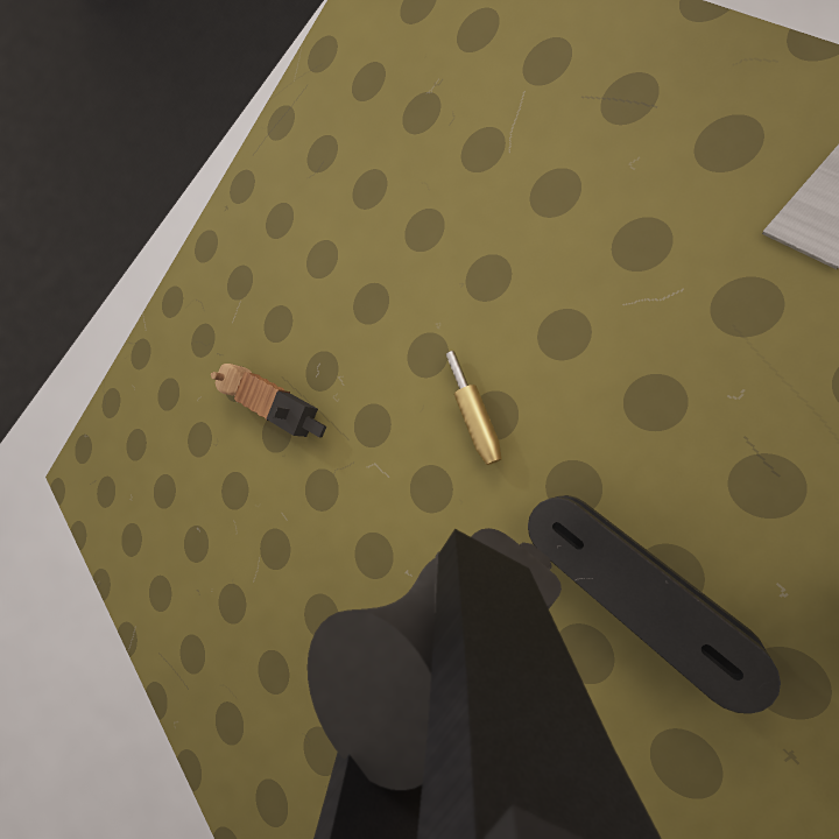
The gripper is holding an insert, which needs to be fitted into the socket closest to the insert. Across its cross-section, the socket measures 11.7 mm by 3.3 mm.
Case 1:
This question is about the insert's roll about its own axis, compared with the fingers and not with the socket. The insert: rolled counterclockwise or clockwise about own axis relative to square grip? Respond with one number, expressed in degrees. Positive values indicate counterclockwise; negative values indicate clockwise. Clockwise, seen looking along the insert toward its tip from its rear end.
-0.2
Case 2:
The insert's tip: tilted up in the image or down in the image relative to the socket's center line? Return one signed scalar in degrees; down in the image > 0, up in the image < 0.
-7.0
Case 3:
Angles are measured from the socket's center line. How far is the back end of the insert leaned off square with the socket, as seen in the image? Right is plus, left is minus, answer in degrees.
-5.8°
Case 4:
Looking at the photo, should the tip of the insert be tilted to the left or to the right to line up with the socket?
To the left.
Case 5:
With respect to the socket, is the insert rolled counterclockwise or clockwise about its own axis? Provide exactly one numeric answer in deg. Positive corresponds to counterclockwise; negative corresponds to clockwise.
1.9
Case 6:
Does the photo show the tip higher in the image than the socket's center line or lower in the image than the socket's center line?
Lower
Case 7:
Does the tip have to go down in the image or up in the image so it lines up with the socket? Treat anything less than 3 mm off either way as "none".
none
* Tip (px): (539, 552)
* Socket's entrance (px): (567, 535)
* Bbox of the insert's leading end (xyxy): [528, 542, 551, 562]
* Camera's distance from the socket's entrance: 16.7 cm
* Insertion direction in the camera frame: [0.45, 0.10, 0.89]
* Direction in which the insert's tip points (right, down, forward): [0.54, -0.03, 0.84]
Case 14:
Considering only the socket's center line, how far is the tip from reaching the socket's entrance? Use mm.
Unclear when looking along the axis: probably 13 to 31 mm. A look from the side would help.
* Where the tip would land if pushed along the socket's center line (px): (556, 540)
